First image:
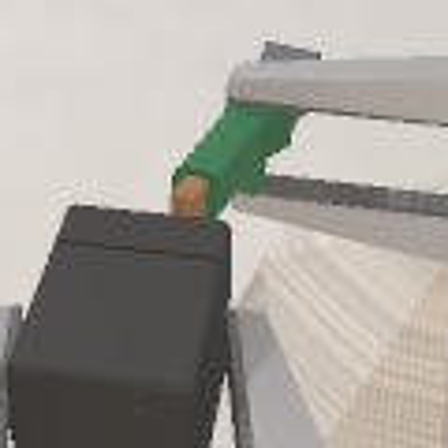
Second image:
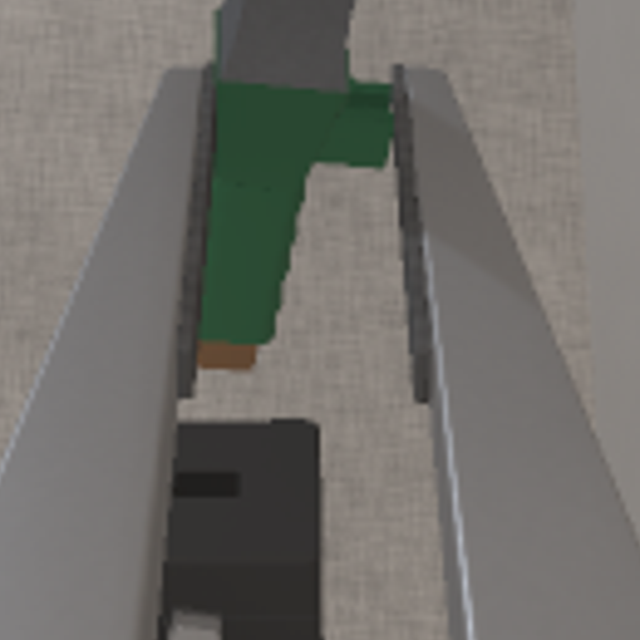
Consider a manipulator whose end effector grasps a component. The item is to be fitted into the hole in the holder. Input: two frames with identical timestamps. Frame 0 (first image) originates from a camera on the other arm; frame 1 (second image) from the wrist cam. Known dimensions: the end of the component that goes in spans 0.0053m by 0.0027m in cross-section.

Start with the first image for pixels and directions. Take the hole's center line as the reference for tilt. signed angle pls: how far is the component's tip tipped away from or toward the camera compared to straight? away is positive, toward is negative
-7°

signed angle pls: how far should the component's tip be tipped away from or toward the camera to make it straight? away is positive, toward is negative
+7°

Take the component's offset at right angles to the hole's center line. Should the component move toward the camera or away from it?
toward

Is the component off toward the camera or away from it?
away

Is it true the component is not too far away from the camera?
No

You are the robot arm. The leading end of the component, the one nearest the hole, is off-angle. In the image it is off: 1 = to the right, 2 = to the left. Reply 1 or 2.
2

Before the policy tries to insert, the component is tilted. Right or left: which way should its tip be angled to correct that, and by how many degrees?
Right, 12 degrees

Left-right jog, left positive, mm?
1.1 mm

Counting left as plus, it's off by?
-1.1 mm
